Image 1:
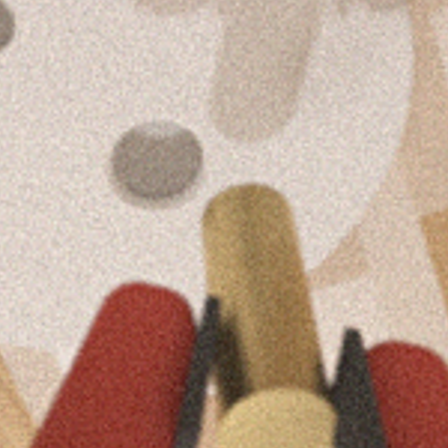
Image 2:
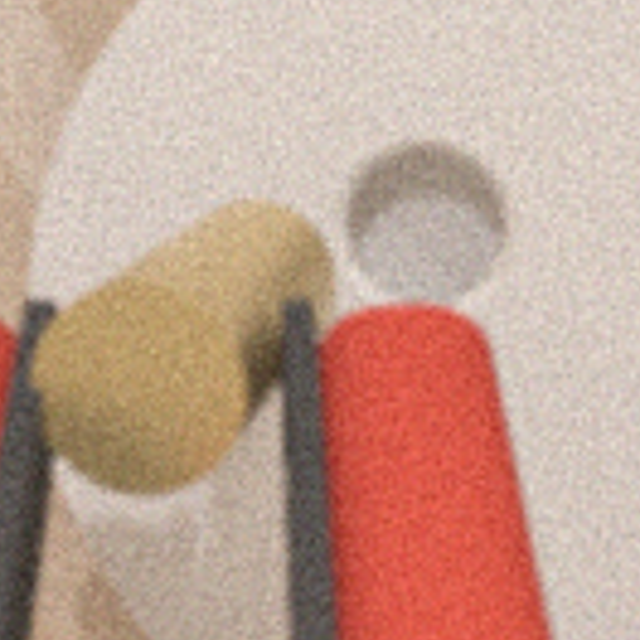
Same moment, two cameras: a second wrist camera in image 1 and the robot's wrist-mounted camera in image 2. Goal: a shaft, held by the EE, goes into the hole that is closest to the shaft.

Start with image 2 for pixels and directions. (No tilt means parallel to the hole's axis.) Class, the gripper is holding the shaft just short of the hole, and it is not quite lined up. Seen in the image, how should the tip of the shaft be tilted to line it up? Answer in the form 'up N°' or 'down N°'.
up 5°
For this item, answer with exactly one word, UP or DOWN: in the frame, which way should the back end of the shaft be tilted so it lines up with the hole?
DOWN
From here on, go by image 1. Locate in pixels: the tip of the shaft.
(247, 222)
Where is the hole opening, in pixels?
(158, 163)
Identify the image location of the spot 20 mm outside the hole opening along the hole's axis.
(165, 228)
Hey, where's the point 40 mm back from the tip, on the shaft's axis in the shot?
(275, 415)
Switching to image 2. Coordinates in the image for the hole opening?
(422, 230)
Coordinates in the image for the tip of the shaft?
(255, 281)
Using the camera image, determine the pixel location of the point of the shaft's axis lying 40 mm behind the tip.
(148, 379)
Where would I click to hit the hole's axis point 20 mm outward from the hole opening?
(394, 281)
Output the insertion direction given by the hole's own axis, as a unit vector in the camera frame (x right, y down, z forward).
[0.22, -0.20, 0.95]
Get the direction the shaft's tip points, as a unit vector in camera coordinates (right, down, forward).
[0.20, -0.12, 0.97]
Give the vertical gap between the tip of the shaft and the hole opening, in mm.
18 mm
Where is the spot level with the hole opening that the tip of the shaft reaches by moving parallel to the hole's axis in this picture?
(292, 236)
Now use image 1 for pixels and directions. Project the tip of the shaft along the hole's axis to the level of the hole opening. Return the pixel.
(234, 165)
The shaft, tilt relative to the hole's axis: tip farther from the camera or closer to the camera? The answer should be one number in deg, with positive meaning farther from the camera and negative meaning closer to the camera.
-4
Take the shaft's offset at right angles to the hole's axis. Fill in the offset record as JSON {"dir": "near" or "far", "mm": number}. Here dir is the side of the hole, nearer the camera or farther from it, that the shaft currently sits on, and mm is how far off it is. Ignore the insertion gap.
{"dir": "far", "mm": 3}
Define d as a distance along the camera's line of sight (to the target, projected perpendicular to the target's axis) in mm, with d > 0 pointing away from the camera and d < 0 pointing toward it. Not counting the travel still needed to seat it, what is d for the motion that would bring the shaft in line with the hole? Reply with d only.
-3
